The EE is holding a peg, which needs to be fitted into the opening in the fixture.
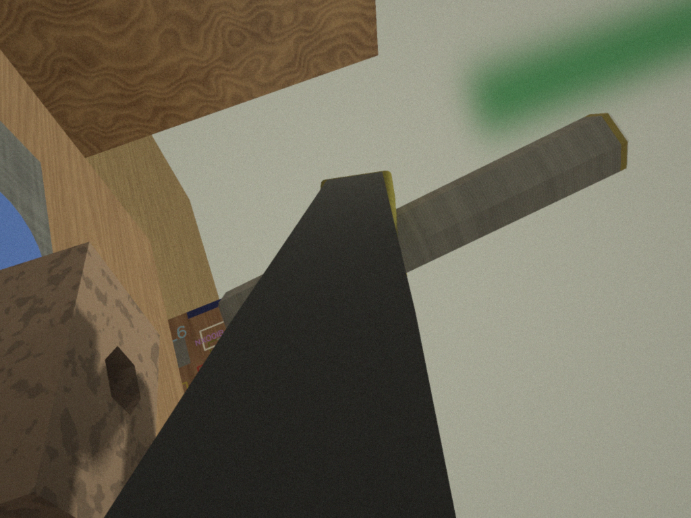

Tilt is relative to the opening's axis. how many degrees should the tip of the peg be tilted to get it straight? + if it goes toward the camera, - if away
+9°
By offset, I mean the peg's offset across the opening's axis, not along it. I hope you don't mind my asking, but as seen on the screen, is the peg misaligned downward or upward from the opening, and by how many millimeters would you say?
Upward, 3.4 mm
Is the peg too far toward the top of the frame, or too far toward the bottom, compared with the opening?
Too far toward the top
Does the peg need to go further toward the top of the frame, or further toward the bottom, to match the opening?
Further toward the bottom
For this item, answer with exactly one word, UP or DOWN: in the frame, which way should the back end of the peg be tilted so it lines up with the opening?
DOWN
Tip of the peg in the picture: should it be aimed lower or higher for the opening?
higher
